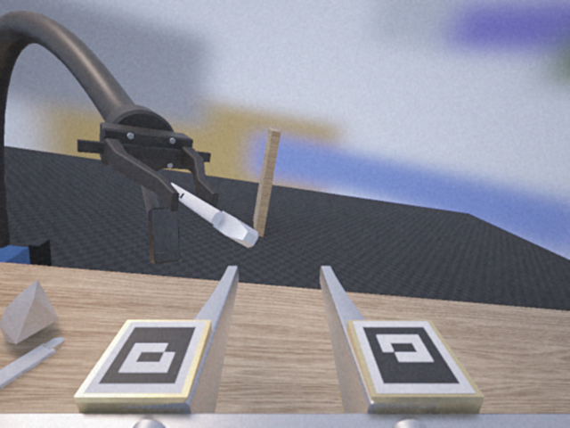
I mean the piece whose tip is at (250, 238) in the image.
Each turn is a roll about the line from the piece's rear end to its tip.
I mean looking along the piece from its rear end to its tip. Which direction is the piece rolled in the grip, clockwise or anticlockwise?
anticlockwise
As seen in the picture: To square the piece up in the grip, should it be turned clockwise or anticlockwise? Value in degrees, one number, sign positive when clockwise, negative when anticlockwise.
-30.3
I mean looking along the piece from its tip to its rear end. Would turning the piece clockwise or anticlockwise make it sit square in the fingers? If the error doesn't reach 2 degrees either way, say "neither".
anticlockwise
